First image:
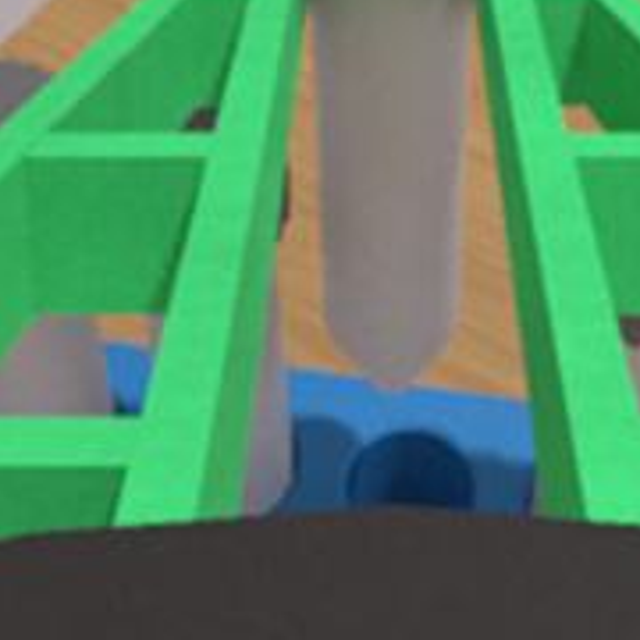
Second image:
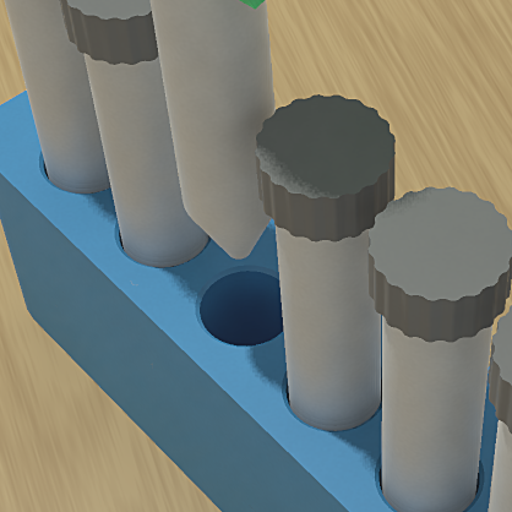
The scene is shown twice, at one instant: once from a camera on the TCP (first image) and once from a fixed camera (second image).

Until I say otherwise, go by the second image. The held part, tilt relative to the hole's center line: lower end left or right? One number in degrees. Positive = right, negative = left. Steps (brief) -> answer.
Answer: Lower end at [239, 249]
50 mm back along its center line: [213, 36]
If it were straight, that would be at [215, 34]
The difference has a component of 2.3 px left
At about 6.92 px/mm, that's 2.3 / 6.92 = 0.3 mm
Its top leans asin(0.3 / 50) = 0° that way
Answer: 0

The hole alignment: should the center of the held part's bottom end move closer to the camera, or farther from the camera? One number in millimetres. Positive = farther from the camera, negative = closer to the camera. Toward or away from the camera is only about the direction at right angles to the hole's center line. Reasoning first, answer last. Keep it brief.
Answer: The second image: lower end at [239, 249], hole at [246, 305]
The first image: lower end at [391, 379], hole at [410, 486]
Let g be the gap along the axis, d the offset away from the second image's camera, and s the offset to the right in the second image
s ≈ -0.2 mm
In the second image it looks 9.6 mm out along the axis: 0.6 g + 0.8 d = 9.6
In the first image it looks 12.2 mm out along the axis: 0.48 g - 0.59 d - 0.65 s = 12.2
Solving: g = 20.8 mm, d = -3.6 mm
Answer: 3.6
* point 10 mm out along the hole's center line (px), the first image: [410, 446]
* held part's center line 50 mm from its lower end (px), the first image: [391, 108]
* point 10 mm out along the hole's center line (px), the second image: [242, 271]
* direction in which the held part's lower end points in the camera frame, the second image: [-0.01, 0.58, 0.81]
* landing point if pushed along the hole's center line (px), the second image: [247, 321]
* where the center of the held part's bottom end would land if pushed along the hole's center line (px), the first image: [391, 467]
